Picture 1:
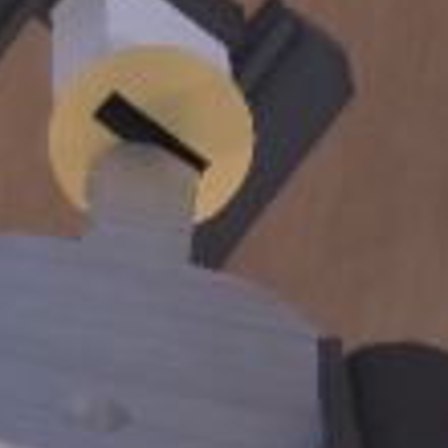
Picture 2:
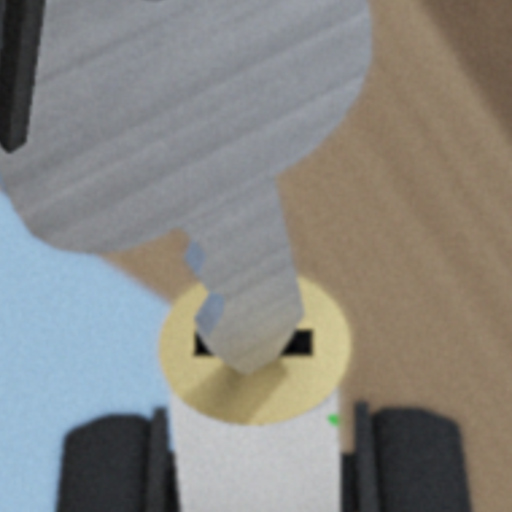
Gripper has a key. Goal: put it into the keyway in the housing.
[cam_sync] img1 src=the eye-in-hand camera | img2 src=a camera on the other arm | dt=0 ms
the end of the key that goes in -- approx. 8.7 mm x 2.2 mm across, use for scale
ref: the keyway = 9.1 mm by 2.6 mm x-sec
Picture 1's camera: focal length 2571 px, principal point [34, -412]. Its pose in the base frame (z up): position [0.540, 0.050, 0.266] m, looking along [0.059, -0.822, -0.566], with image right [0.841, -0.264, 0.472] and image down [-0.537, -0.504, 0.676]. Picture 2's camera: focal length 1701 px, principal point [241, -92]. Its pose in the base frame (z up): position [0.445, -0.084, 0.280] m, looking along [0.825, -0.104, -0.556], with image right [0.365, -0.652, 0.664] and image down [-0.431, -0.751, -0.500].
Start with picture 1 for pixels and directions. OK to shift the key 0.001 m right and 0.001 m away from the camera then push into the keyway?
No. That move goes the wrong way. Swing the key's back end 6° right and 4° away from the camera, pivoting on its tip. Roll it 30° clockwise, as seen from its back end. Shift the key 0.001 m right and 0.001 m toward the camera. Then push it straight in.
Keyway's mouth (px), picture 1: [151, 139]
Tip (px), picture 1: [138, 157]
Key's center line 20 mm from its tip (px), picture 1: [117, 281]
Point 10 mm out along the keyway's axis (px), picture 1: [158, 204]
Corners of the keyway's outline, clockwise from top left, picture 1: [113, 89], [211, 163], [187, 190], [90, 116]
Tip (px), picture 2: [254, 356]
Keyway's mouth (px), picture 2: [253, 343]
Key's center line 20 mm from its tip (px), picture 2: [208, 179]
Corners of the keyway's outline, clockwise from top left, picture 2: [194, 329], [313, 329], [313, 357], [193, 357]
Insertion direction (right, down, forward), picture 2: [0.04, 0.79, 0.61]
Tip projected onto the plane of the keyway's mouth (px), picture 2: [254, 359]
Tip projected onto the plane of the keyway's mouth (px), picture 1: [138, 155]

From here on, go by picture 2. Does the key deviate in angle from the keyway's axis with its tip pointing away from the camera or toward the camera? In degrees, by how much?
1° away
